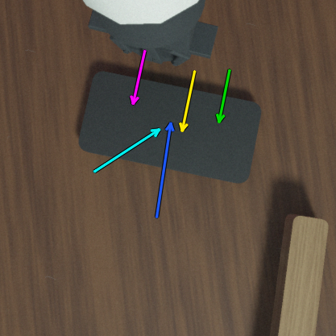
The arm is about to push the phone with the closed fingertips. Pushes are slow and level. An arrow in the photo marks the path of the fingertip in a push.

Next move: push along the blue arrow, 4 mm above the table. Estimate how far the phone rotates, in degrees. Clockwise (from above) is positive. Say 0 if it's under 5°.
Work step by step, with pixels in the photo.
The push goes from [156, 216] to [170, 123].
In the photo, it goes mostly up.
The center of mass is at [170, 127].
The push's line passes through the center of mass.
Pushing up, through the center of mass, slides it with almost no turn.
Answer: 0
